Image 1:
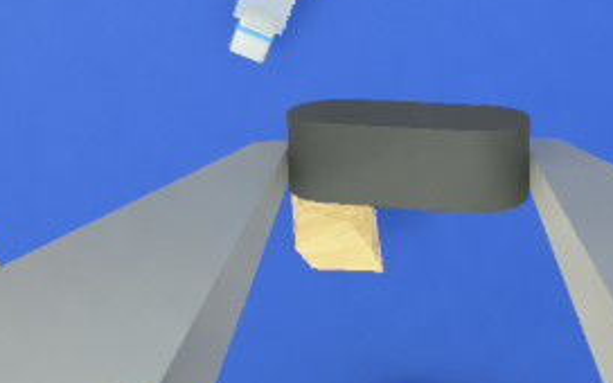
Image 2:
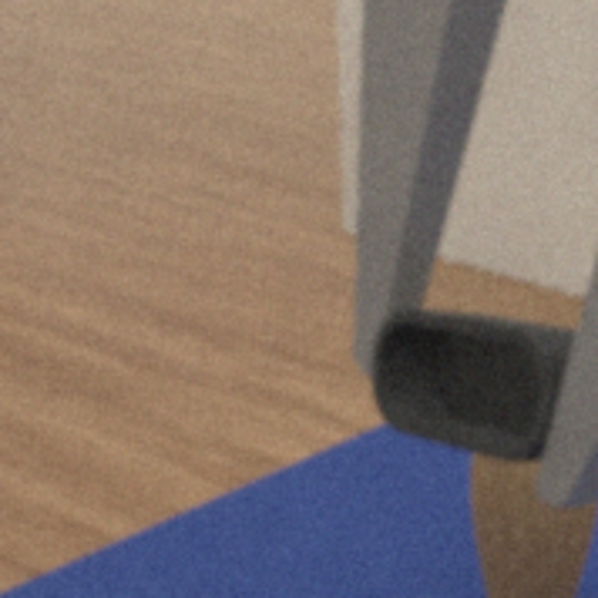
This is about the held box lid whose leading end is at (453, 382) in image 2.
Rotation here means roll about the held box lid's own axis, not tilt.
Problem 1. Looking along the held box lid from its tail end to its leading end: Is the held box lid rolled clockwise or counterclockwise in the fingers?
clockwise
